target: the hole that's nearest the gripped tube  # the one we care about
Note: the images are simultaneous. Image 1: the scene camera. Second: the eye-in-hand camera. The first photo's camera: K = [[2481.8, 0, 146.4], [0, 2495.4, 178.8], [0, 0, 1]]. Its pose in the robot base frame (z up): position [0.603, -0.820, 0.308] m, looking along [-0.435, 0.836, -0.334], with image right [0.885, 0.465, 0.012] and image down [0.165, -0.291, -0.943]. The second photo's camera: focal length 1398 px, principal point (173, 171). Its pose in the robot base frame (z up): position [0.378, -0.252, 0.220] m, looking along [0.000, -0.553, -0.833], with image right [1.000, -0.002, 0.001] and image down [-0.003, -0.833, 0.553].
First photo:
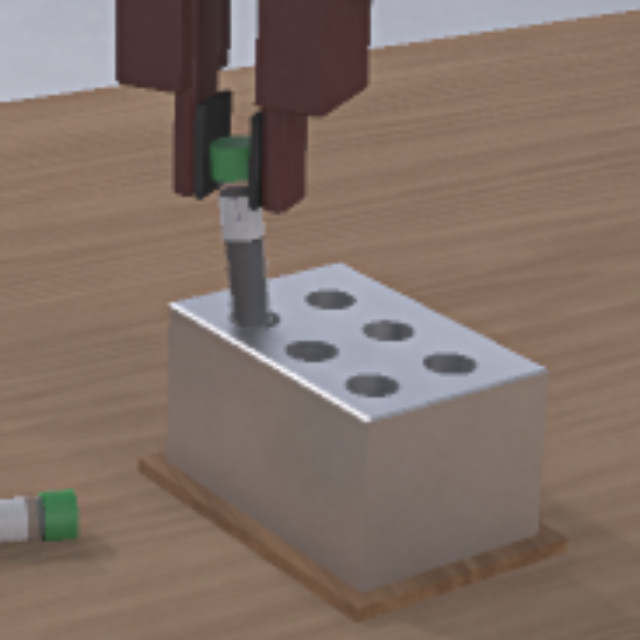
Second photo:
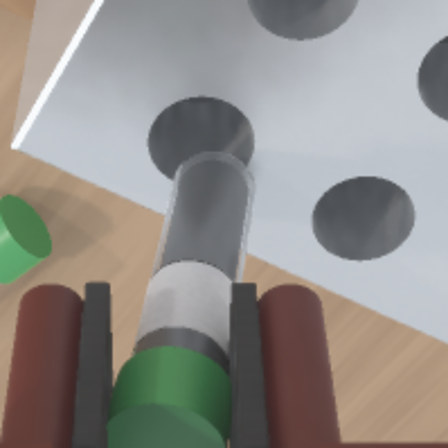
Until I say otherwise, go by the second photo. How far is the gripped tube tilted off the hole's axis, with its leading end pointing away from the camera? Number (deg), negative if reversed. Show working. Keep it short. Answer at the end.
If it were straight, the gripped tube would be seen about 34° from end-on
It's seen about 34° from end-on
Its tail end leans 34 - 34 = 0°
Answer: 0
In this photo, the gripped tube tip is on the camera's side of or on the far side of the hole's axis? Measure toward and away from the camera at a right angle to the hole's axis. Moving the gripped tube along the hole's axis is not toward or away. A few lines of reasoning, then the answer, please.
The second photo: leading end at (215, 182), hole at (201, 142)
The first photo: leading end at (252, 324), hole at (254, 318)
Let g be the gap along the axis, d the offset away from the second photo's camera, and s the offset to the right in the second photo
s ≈ 1.4 mm
In the second photo it looks 4.6 mm out along the axis: 0.54 g + 0.84 d - 0.01 s = 4.6
In the first photo it looks -1.3 mm out along the axis: 0.92 g - 0.36 d - 0.15 s = -1.3
Solving: g = 0.8 mm, d = 5.0 mm
Answer: far side
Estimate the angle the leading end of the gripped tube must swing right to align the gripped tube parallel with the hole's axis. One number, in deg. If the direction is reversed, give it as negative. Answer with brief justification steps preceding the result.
Leading end at (215, 182)
30 mm back along its center line: (182, 353)
If it were straight, that would be at (223, 356)
The difference has a component of 40.9 px left
At about 10.3 px/mm, that's 40.9 / 10.3 = 4.0 mm
Its tail end leans asin(4.0 / 30) = 8° that way, so its leading end points right
Answer: -8
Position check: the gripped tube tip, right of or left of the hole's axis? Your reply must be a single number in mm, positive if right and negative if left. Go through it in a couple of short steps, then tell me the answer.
Leading end at (215, 182), hole at (201, 142)
Gap along the axis ≈ 0.7 mm
Pushed straight in, it lands at (215, 179)
Its miss has a component of 12.3 px right
Scale that way ≈ 8.75 px/mm
Offset = 12.3 / 8.75 = 1.4 mm
Answer: +1.4
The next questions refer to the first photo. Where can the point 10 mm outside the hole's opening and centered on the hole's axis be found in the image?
(255, 278)
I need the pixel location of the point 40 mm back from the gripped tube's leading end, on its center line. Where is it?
(235, 156)
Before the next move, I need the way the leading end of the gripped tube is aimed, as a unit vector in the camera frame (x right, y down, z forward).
[0.10, 0.96, 0.27]
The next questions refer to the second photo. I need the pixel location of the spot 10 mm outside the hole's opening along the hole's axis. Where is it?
(202, 193)
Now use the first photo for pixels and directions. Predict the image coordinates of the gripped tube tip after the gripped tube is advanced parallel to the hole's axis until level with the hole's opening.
(251, 327)
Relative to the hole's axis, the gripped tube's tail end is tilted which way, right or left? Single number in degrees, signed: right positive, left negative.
-7
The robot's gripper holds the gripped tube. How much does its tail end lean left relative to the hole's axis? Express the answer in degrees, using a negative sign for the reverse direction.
+7
